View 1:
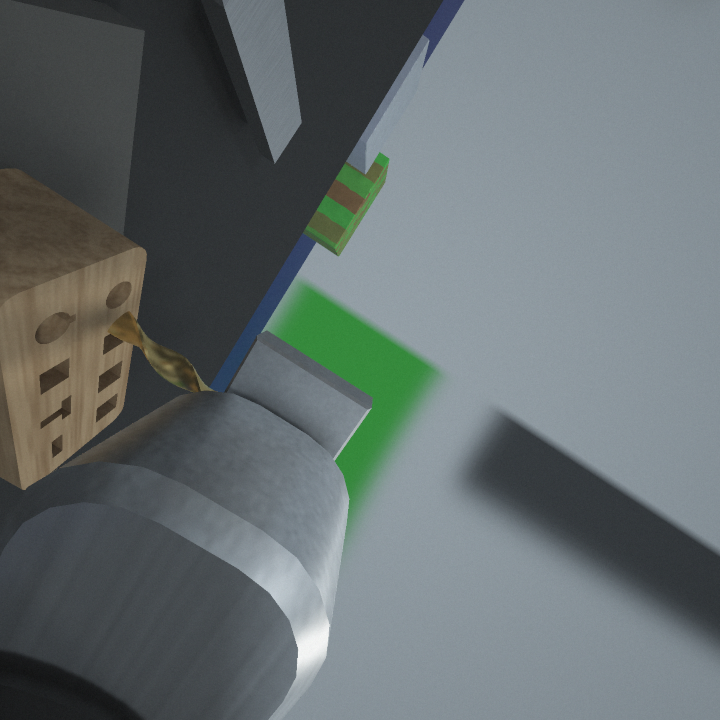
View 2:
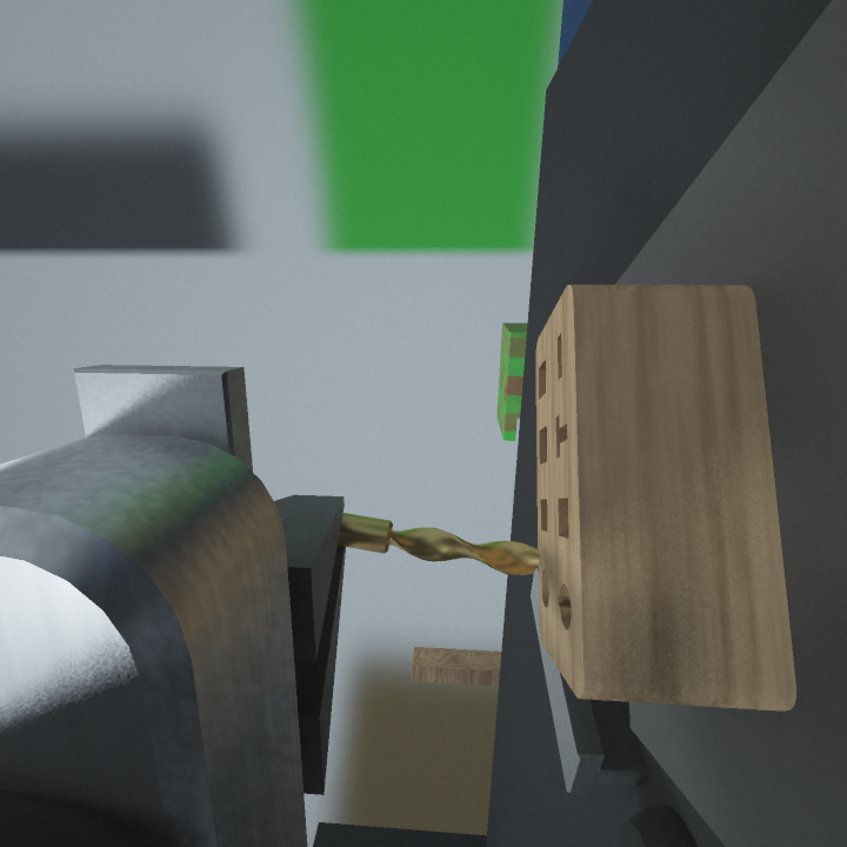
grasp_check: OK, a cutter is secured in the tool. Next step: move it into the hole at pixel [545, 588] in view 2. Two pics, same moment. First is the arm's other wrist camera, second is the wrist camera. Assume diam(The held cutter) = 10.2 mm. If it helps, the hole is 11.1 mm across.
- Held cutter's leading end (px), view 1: [118, 321]
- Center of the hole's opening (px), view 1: [119, 295]
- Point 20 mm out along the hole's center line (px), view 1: [170, 327]
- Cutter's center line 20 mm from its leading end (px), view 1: [164, 359]
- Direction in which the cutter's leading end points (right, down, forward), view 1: [-0.75, -0.66, -0.09]
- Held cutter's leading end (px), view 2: [535, 562]
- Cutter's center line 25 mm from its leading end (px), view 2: [456, 548]
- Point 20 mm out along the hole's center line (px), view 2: [480, 585]
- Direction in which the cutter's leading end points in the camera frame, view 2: [0.99, 0.16, -0.02]
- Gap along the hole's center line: 3 mm
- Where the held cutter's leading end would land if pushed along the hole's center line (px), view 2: [546, 562]
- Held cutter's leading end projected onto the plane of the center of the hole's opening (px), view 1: [110, 316]

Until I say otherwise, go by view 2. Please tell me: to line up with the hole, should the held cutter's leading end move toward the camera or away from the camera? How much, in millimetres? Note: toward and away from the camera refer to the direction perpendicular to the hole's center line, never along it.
4 mm away

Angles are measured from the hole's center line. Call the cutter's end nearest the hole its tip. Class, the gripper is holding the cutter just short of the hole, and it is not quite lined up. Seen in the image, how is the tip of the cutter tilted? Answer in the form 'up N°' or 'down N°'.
down 7°

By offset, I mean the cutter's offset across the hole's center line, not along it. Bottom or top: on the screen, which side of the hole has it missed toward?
top

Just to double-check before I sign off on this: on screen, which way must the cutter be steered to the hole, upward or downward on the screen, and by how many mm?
Downward, 8 mm

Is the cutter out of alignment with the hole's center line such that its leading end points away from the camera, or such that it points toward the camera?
Away

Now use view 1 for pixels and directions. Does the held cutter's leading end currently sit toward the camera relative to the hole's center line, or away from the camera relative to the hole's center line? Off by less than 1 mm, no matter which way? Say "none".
Away

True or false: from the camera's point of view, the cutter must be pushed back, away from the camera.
False

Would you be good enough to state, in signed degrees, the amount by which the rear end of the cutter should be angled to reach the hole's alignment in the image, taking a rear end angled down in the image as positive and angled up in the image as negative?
-8°
